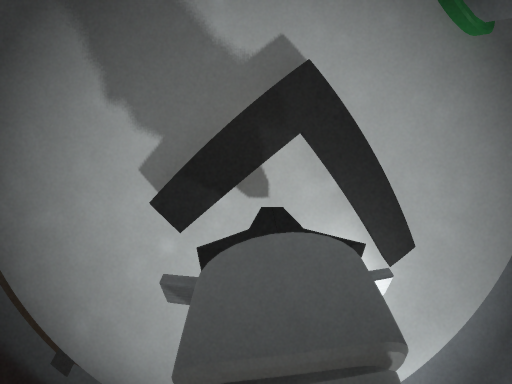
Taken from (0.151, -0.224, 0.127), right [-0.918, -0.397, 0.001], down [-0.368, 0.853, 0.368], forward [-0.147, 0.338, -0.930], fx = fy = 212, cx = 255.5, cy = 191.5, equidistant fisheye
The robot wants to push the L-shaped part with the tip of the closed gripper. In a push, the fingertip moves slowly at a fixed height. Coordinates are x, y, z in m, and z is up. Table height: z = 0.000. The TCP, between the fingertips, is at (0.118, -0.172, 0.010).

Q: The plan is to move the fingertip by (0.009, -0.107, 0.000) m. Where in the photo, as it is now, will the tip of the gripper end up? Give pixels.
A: (335, 46)

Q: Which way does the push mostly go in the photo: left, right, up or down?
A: up

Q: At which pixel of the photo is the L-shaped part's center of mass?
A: (314, 176)

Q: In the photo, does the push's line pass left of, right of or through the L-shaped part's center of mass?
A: Left of it

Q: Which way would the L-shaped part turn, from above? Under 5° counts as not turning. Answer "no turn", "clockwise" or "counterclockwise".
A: clockwise
